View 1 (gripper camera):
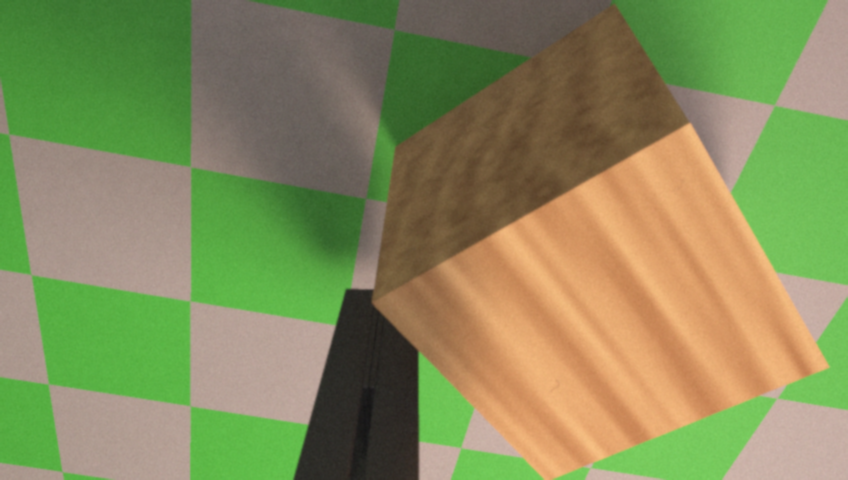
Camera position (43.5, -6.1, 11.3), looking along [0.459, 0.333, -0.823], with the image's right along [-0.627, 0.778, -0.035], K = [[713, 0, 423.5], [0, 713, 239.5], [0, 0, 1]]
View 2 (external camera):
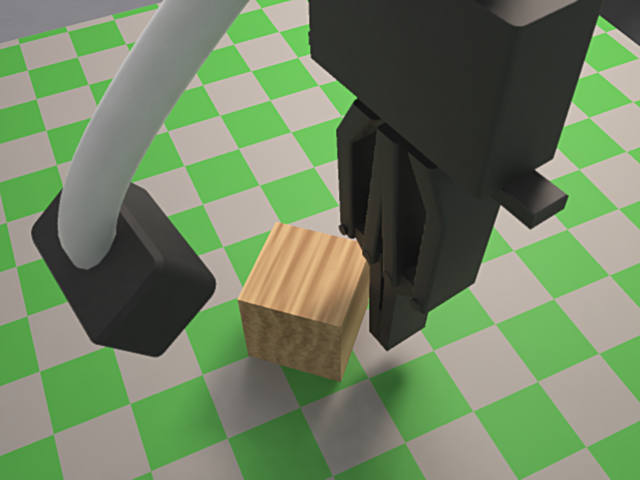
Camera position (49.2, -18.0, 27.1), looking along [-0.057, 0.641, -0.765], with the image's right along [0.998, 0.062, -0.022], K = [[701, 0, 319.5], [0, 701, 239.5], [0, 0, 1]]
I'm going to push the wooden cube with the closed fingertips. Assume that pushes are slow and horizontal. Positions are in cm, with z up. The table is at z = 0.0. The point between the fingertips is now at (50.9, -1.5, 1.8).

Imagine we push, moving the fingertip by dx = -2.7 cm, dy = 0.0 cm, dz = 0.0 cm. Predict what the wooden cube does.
It slides, and turns clockwise by about 25° (seen from above).

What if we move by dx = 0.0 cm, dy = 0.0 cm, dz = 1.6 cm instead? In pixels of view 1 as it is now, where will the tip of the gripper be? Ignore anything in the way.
(373, 399)
